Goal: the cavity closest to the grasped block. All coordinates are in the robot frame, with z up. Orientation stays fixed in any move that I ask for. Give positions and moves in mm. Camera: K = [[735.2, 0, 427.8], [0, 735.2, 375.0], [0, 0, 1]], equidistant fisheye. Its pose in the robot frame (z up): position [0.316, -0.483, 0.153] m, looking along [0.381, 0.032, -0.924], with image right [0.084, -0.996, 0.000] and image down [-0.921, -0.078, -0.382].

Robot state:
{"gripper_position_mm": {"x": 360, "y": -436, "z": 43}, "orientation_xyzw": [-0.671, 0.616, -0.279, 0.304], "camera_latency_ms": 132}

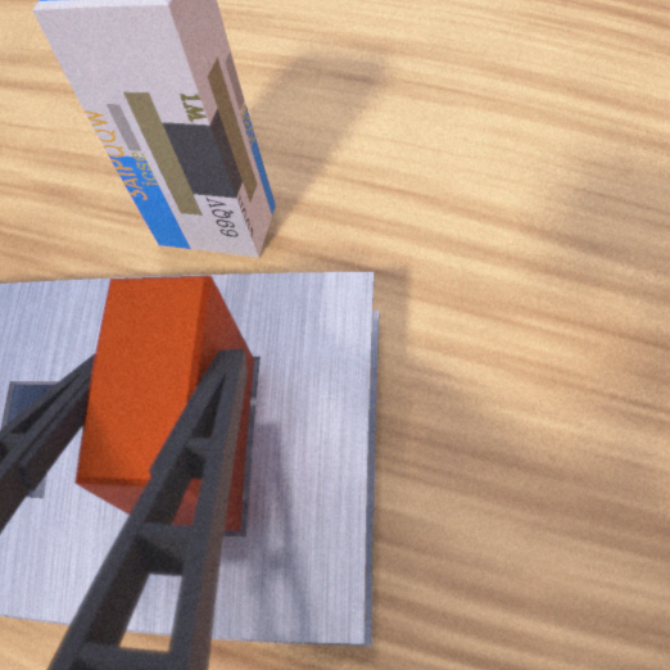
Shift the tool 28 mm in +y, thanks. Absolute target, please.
{"x": 360, "y": -408, "z": 43}
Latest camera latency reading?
132 ms
